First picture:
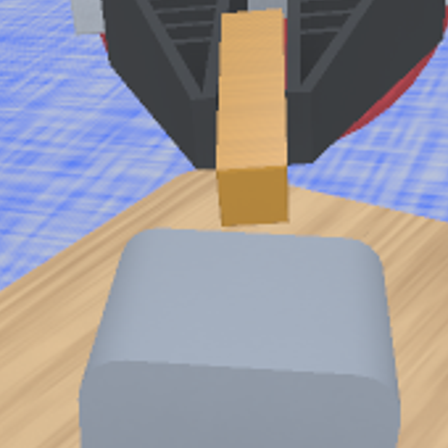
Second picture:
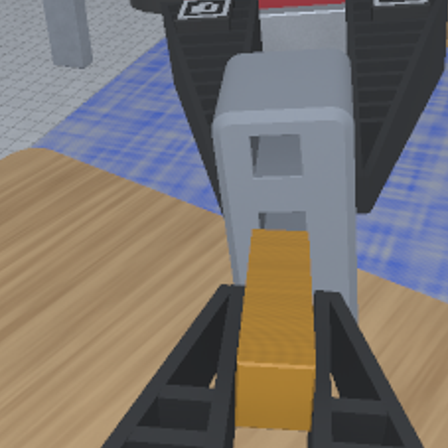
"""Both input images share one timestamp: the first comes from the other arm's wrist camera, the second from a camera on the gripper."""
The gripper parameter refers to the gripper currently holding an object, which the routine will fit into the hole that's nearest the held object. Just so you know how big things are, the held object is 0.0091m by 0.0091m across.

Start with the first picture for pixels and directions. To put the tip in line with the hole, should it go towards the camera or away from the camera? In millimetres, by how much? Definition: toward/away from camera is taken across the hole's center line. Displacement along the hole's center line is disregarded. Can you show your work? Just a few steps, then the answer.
The first picture: tip at (253, 198), hole at (261, 307)
The second picture: tip at (279, 255), hole at (276, 157)
Let g be the gap along the axis, d the offset away from the first picture's camera, and s the offset to the right in the first picture
s ≈ -2.0 mm
In the first picture it looks 13.9 mm out along the axis: 0.48 g - 0.88 d - 0.02 s = 13.9
In the second picture it looks 15.7 mm out along the axis: 0.54 g + 0.83 d + 0.14 s = 15.7
Solving: g = 29.3 mm, d = 0.2 mm
Answer: towards, 0.2 mm

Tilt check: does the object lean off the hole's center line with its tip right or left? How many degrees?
right, 3°

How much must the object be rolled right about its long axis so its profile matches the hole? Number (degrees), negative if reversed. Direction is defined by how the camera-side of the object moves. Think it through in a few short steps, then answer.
Across its tip, its midline runs from (218, 200) to (288, 195)
Matched to the hole, that would run from (218, 197) to (288, 199)
So it's rolled about 6° left
Answer: 6

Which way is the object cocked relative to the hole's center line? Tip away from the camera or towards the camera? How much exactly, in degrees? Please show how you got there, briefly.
Tip at (253, 198)
30 mm back along its center line: (253, 71)
If it were straight, that would be at (261, 119)
The difference has a component of 49.7 px towards the camera
At about 6.76 px/mm, that's 49.7 / 6.76 = 7.4 mm
Its rear end leans asin(7.4 / 30) = 14° that way, so its tip points away from the camera
Answer: away, 14°

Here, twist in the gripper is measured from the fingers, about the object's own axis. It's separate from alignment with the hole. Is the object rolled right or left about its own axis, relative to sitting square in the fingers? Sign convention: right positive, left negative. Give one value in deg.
0

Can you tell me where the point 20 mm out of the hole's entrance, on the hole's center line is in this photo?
(266, 228)

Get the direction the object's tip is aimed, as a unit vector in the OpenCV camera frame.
[-0.05, 0.79, -0.61]

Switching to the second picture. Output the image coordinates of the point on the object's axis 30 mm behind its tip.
(275, 356)

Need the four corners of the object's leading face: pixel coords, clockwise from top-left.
(252, 228), (308, 230), (305, 281), (250, 278)

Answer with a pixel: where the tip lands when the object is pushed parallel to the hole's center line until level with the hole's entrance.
(286, 157)

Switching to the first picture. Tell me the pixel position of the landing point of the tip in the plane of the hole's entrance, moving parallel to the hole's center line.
(242, 308)

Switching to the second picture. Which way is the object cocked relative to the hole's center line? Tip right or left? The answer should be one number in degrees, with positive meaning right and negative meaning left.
-1
